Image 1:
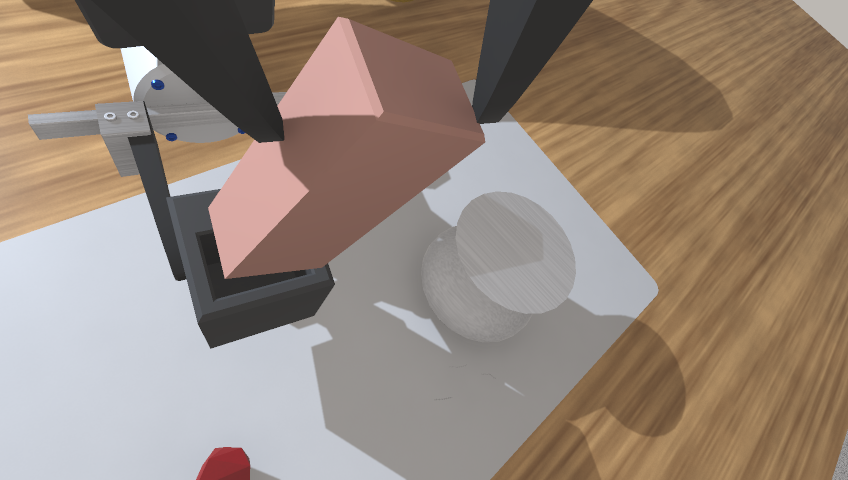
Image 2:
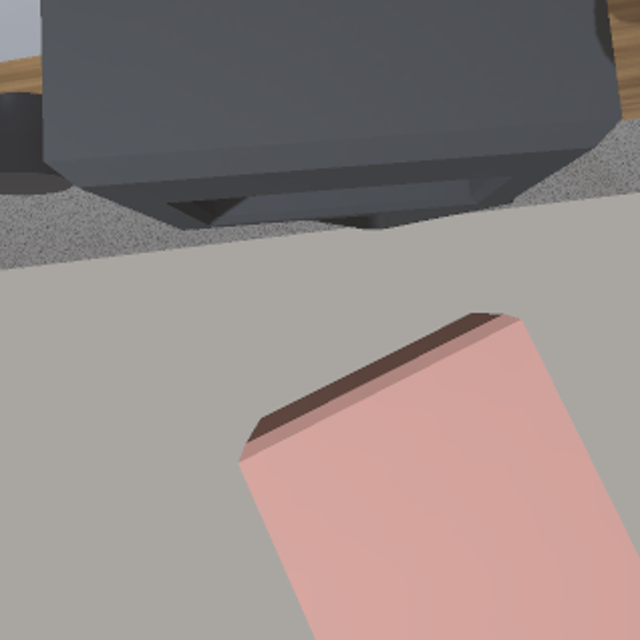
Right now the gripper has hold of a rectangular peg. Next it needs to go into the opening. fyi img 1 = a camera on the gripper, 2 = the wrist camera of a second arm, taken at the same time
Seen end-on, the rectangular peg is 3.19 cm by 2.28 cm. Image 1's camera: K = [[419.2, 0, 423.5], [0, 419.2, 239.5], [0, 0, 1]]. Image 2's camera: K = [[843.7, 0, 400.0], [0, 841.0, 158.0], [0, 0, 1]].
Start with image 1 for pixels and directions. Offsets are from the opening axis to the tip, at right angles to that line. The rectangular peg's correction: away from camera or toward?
Away from the camera.
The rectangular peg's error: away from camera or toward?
Toward the camera.
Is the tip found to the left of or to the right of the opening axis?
Right
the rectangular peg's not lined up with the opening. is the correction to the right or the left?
to the left
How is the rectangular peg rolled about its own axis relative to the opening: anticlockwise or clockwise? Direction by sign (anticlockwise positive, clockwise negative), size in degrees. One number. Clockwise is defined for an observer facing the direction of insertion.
-2
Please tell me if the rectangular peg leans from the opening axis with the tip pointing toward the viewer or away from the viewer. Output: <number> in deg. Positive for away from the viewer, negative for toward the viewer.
-7
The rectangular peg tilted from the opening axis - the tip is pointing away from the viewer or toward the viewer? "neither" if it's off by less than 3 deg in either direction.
Toward
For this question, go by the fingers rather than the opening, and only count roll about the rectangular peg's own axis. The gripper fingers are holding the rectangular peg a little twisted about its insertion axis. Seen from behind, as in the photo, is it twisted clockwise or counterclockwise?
Counterclockwise
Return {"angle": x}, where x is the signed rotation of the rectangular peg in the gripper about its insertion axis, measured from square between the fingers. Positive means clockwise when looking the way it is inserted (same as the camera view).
{"angle": -17}
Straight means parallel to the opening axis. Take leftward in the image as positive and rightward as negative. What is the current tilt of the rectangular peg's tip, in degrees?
20°
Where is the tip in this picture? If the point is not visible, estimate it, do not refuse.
(267, 241)
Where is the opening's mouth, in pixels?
(257, 254)
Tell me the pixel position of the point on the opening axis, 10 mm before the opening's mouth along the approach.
(258, 244)
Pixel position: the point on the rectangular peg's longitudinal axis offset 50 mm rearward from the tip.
(350, 156)
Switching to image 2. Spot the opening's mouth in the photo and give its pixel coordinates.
(343, 203)
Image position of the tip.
(372, 370)
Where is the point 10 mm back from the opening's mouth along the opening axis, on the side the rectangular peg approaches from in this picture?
(350, 291)
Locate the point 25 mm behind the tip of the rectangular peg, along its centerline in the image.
(469, 577)
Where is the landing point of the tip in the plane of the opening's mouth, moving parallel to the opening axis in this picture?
(359, 205)
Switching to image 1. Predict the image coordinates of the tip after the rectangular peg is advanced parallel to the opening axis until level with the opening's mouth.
(264, 260)
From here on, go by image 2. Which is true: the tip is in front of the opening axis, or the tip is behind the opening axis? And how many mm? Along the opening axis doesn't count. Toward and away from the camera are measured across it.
Behind, 3.0 mm
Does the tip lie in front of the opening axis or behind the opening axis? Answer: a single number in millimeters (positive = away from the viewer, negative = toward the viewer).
3.0
